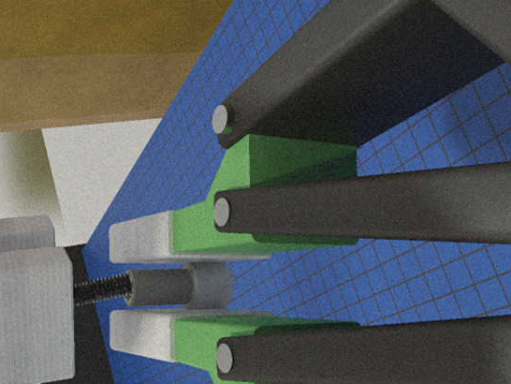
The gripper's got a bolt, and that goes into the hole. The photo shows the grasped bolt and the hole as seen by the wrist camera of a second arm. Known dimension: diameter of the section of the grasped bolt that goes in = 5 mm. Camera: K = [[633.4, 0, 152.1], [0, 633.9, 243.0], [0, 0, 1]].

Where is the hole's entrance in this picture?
(127, 288)
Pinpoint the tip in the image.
(131, 283)
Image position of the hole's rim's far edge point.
(124, 288)
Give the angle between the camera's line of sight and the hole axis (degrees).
72°
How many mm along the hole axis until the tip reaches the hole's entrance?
1.7 mm
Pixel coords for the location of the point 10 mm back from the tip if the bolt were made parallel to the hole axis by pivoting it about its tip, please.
(85, 284)
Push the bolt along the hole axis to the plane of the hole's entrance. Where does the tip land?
(138, 283)
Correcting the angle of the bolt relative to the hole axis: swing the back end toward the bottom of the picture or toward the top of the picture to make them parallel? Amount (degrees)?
up, 10°
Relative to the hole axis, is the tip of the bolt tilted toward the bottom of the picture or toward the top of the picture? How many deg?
up, 10°
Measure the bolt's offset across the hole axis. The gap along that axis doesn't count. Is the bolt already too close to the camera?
Yes
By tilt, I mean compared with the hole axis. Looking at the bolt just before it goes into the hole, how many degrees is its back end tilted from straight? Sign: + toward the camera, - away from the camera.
-9°
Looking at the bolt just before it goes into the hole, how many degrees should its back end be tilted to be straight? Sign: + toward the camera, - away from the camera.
+9°
